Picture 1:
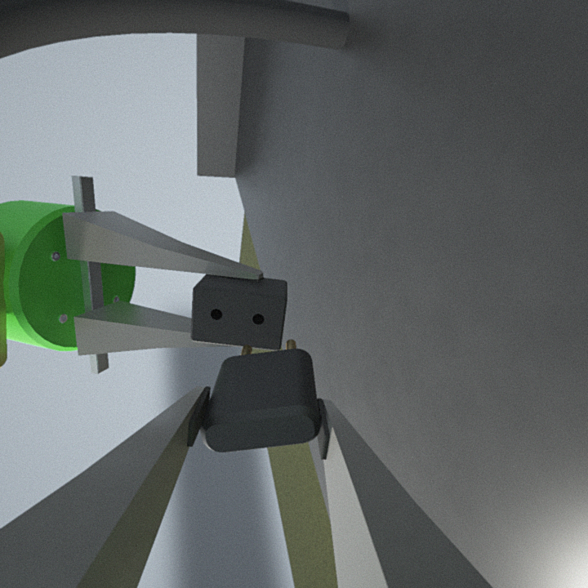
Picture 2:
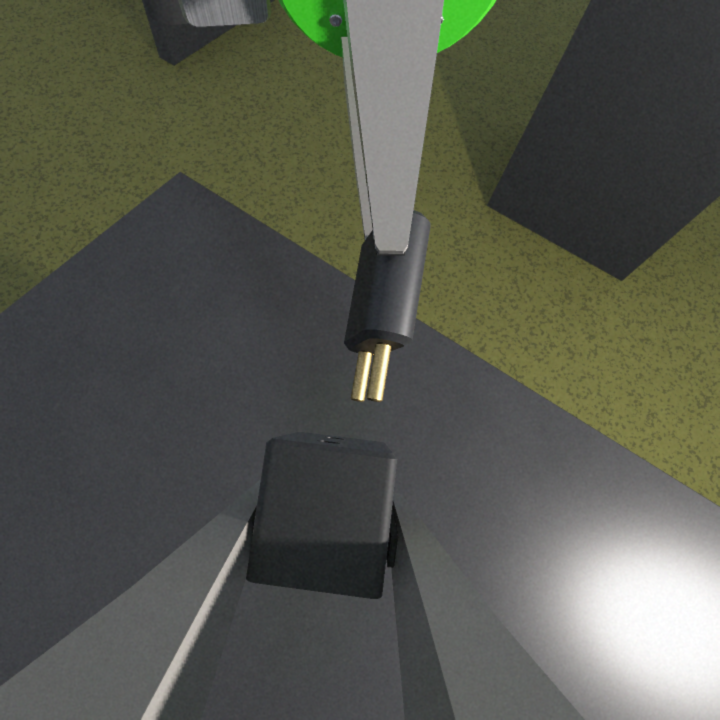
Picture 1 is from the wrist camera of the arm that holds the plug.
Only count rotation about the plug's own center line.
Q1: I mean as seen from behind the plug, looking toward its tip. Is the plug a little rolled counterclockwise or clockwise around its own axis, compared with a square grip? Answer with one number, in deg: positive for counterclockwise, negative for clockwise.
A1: +15
